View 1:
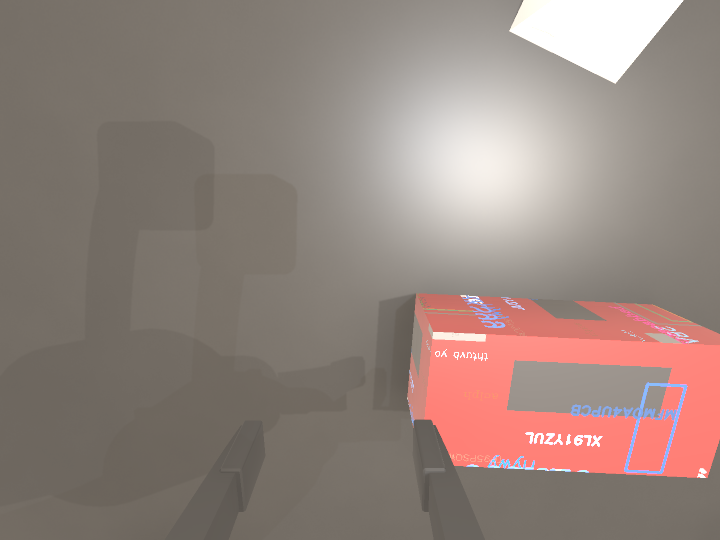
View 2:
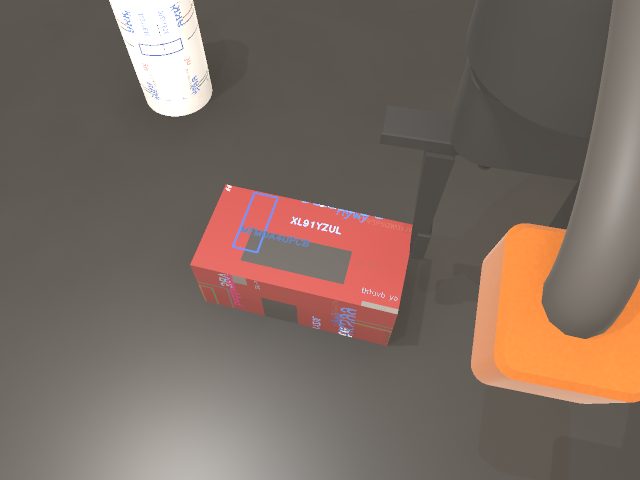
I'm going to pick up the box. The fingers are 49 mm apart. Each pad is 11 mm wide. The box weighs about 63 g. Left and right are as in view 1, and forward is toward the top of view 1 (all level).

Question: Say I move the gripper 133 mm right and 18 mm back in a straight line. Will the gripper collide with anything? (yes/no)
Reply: no
